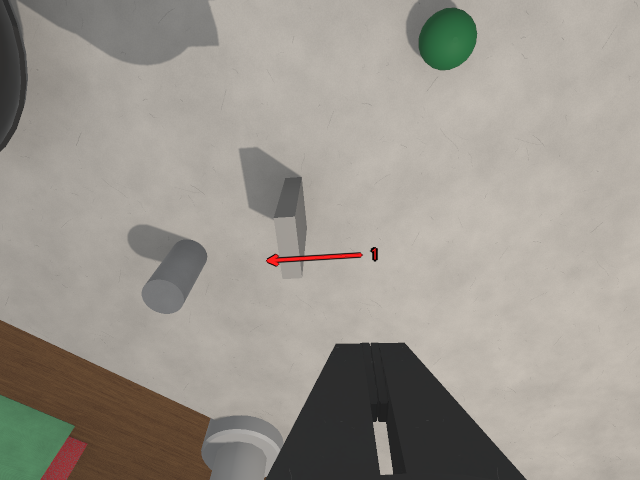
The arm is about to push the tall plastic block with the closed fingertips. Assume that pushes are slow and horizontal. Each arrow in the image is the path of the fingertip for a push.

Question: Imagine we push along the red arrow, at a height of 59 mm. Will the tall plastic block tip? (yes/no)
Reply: yes
